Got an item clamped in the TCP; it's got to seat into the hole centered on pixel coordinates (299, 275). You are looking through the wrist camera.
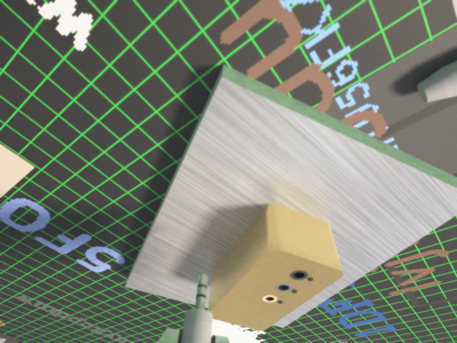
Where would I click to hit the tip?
(203, 275)
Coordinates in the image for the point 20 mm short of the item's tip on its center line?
(196, 334)
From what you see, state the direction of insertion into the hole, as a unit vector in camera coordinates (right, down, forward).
[0.05, -0.64, 0.76]
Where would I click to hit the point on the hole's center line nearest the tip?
(299, 280)
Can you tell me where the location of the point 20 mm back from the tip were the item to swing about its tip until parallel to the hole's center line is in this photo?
(195, 334)
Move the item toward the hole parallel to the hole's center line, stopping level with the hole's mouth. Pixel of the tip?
(204, 270)
